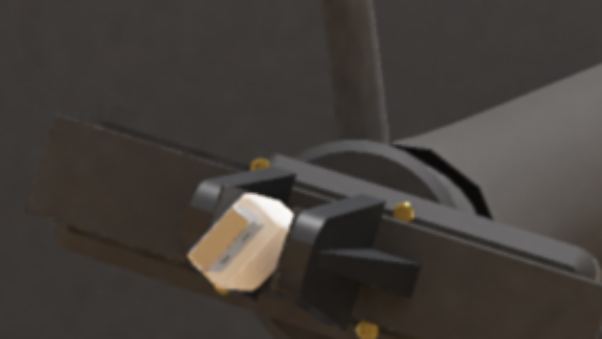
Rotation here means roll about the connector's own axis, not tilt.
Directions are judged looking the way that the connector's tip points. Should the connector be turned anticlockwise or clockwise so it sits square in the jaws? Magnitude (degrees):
26 degrees clockwise
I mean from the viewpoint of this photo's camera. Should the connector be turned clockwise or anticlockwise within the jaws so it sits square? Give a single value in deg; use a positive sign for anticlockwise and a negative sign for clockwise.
26
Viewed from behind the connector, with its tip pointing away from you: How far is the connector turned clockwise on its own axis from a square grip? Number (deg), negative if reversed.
-26
